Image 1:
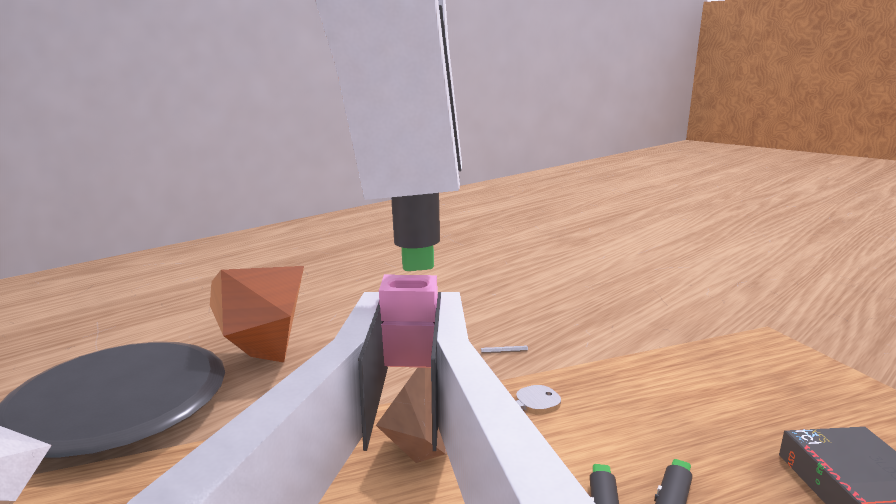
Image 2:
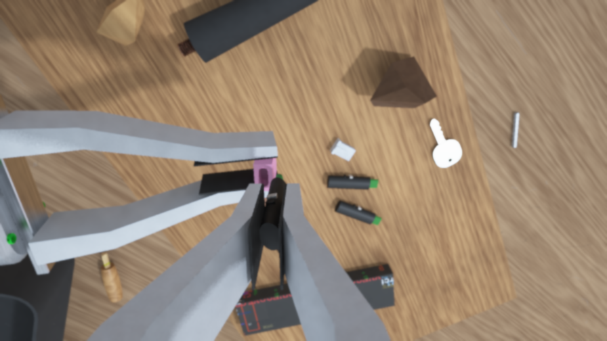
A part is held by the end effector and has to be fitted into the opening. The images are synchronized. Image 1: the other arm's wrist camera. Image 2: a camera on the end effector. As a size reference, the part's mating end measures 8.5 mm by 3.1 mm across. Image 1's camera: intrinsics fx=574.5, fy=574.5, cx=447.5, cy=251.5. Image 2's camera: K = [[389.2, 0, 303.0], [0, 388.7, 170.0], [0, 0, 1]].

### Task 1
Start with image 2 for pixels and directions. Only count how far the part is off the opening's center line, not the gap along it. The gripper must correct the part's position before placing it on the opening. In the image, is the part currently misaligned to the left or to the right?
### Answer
To the right
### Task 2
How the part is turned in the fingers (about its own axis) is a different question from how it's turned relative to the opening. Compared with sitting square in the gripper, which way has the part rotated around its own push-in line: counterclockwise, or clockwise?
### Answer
It has rotated counterclockwise, by 12 degrees.
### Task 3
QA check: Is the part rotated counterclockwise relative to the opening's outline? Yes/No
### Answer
Yes
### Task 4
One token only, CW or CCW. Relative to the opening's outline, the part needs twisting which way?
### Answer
CW
